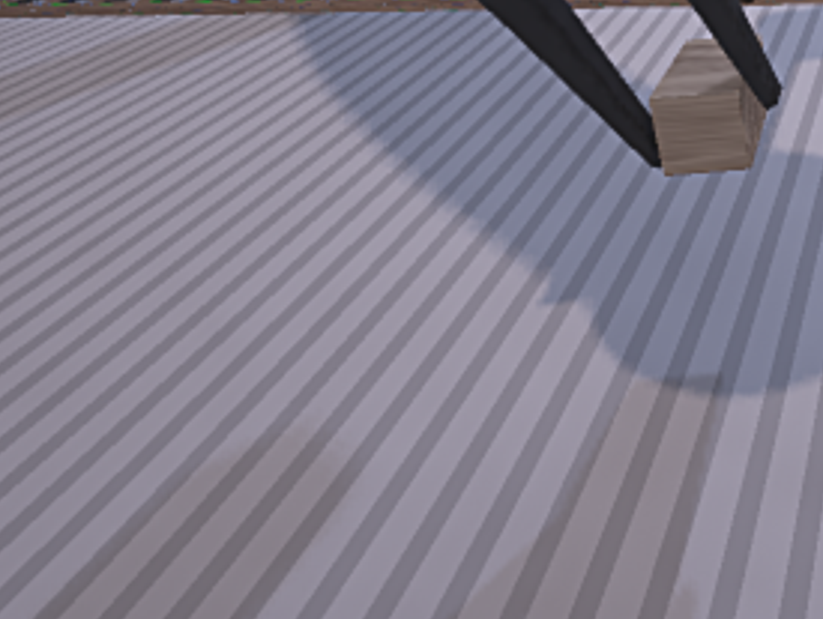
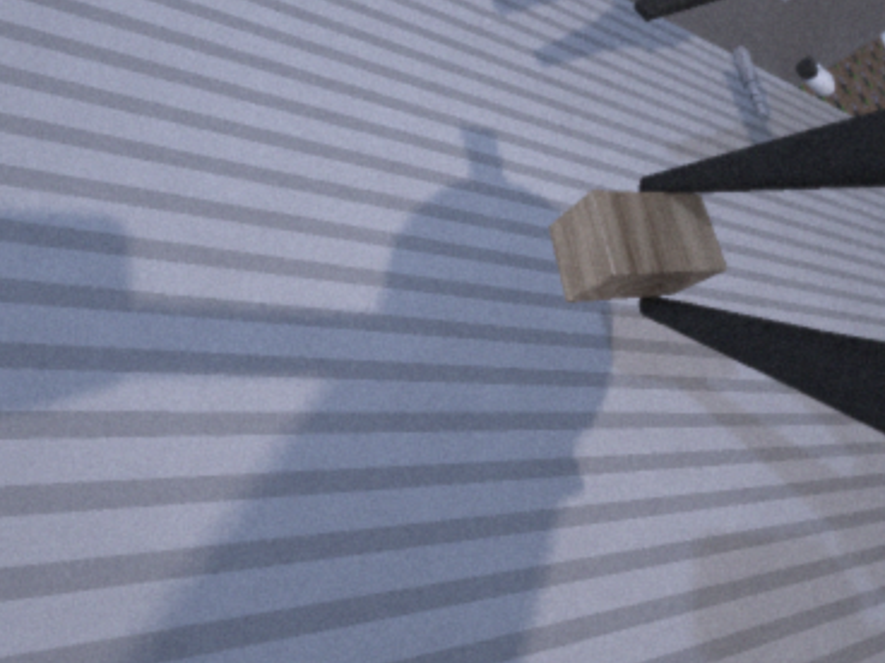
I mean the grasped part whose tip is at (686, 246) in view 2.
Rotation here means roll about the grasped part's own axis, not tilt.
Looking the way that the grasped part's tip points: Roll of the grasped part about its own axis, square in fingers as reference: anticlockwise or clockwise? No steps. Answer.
Anticlockwise
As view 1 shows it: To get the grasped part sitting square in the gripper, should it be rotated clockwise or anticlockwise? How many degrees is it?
26° anticlockwise
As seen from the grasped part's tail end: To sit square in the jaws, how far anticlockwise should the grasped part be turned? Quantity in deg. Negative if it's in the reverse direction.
-26
